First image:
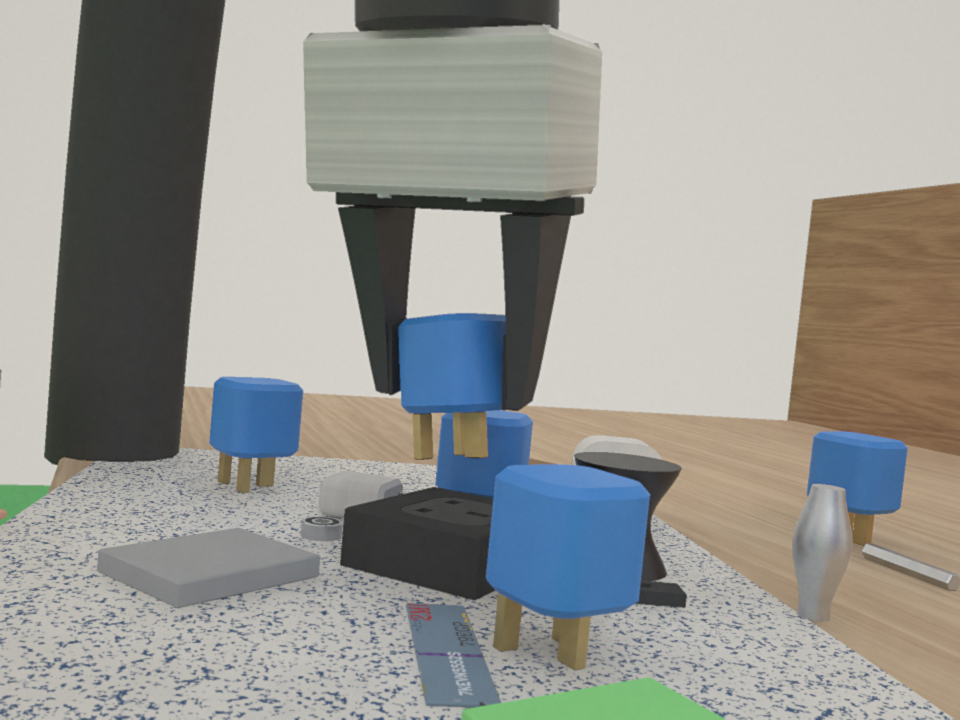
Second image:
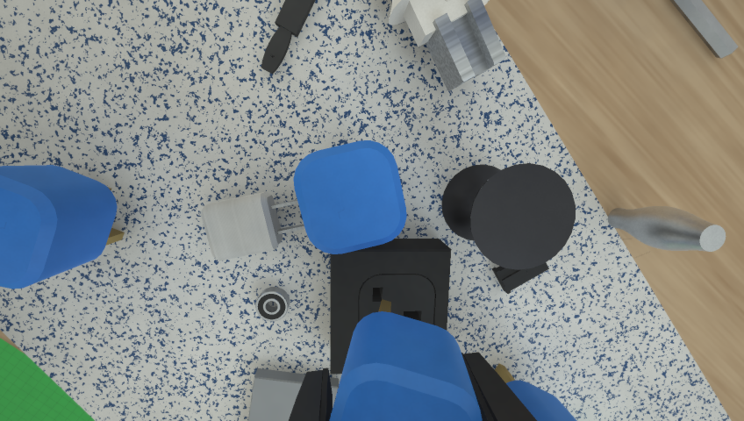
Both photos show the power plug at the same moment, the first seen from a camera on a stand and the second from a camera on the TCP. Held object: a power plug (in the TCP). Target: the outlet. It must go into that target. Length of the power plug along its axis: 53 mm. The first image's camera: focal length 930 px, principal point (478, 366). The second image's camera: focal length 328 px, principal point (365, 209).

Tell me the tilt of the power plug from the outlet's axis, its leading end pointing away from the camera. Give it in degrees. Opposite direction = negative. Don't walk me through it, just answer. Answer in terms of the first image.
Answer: -4.9

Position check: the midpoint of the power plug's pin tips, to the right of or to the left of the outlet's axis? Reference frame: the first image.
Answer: Left

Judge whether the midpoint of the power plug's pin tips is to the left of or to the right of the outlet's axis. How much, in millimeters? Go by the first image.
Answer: Left, 1.4 mm

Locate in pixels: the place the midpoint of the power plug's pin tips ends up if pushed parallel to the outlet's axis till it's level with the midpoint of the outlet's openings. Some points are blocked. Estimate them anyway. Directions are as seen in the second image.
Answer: (392, 314)

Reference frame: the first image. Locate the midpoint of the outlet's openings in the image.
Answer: (460, 510)

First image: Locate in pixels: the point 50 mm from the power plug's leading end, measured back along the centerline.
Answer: (456, 326)

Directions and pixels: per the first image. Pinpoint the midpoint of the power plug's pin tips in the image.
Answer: (461, 457)

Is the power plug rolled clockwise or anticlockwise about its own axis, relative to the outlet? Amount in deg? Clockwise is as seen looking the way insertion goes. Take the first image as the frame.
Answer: Clockwise, 13.9°

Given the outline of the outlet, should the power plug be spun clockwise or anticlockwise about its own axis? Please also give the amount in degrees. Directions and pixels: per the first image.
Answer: Anticlockwise, 13.9°

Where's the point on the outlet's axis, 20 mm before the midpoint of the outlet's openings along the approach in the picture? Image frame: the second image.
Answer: (404, 338)

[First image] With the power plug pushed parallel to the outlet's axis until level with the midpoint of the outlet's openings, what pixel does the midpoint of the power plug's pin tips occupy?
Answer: (457, 509)

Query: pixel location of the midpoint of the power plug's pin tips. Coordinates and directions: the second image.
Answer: (399, 337)

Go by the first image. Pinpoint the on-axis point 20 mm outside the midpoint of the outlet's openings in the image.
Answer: (465, 458)

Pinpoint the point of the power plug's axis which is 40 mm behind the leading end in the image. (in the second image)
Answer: (400, 406)

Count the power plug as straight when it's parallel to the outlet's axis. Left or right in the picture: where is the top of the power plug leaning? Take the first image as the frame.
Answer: Left

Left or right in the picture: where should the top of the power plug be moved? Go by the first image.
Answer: Right

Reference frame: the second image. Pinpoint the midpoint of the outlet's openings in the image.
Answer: (396, 316)

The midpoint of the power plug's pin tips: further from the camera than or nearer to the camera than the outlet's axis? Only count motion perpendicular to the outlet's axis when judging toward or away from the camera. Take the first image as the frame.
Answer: Further

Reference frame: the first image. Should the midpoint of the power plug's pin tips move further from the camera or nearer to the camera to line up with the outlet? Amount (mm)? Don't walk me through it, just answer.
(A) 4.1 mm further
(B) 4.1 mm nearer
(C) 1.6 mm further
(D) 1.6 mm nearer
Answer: D
